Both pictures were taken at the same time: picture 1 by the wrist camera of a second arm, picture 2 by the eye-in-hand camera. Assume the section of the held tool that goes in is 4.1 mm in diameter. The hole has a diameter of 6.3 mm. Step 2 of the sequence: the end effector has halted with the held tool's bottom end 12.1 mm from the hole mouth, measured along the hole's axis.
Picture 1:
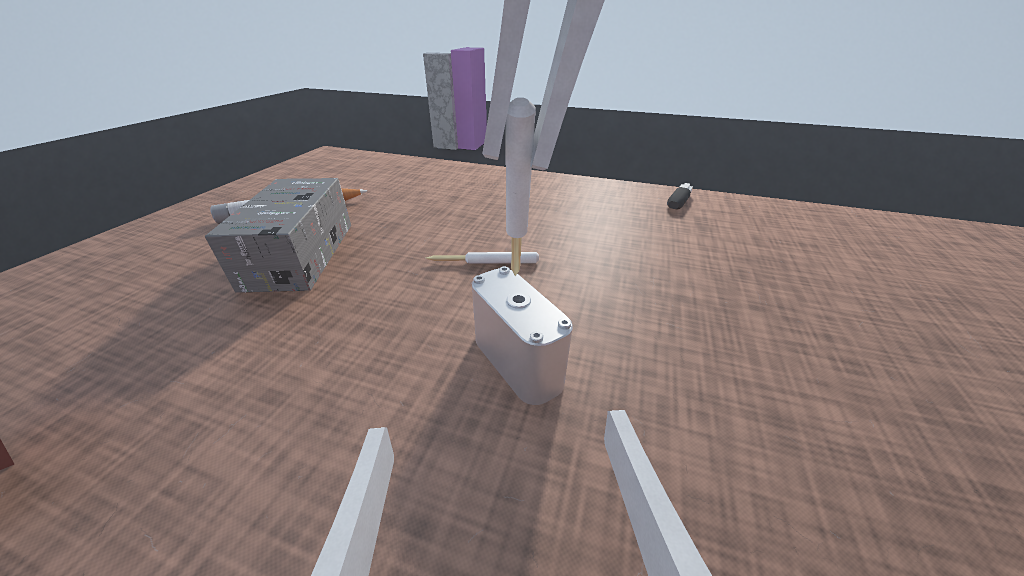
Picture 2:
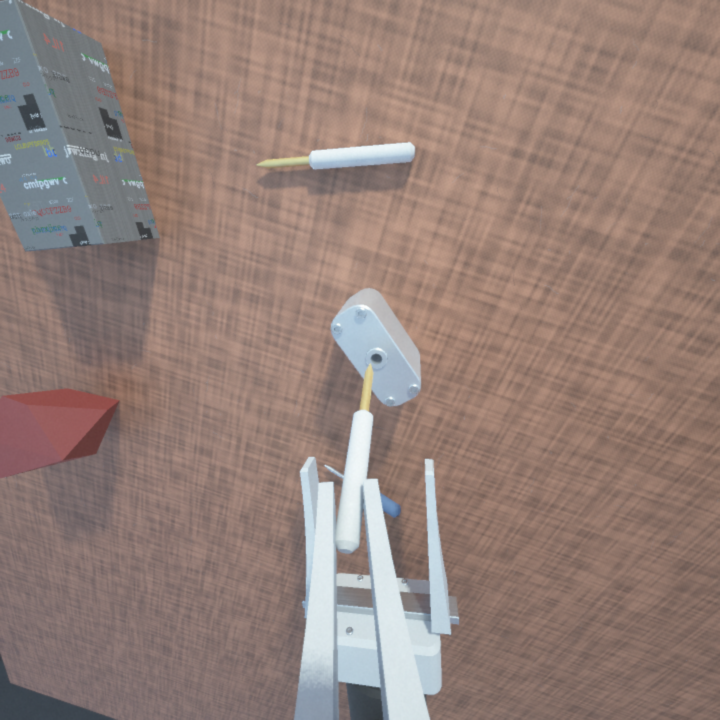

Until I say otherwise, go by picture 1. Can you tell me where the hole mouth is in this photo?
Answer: (518, 299)
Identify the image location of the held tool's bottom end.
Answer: (515, 275)
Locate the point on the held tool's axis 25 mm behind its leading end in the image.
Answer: (516, 241)
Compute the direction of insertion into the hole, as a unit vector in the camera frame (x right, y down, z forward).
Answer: [-0.01, 0.80, 0.60]
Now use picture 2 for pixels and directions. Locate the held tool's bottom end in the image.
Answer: (370, 363)
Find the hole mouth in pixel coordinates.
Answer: (376, 359)
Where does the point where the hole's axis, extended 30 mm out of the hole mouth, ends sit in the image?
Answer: (369, 385)
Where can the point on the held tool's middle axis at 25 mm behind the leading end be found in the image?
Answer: (365, 403)
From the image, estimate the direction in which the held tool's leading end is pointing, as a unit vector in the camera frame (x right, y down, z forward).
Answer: [0.12, -0.70, 0.70]
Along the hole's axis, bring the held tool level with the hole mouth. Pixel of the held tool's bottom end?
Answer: (373, 354)
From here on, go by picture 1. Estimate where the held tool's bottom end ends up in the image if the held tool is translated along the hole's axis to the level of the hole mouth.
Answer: (515, 295)
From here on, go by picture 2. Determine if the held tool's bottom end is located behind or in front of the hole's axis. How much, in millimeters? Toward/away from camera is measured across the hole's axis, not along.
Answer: 2.0 mm in front
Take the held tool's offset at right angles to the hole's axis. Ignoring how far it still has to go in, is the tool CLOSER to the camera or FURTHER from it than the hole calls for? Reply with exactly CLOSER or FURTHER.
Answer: CLOSER
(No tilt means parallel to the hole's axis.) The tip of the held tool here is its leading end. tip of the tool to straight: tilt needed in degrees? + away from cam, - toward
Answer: +20°
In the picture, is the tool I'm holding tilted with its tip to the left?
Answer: Yes
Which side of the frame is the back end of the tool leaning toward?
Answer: Right
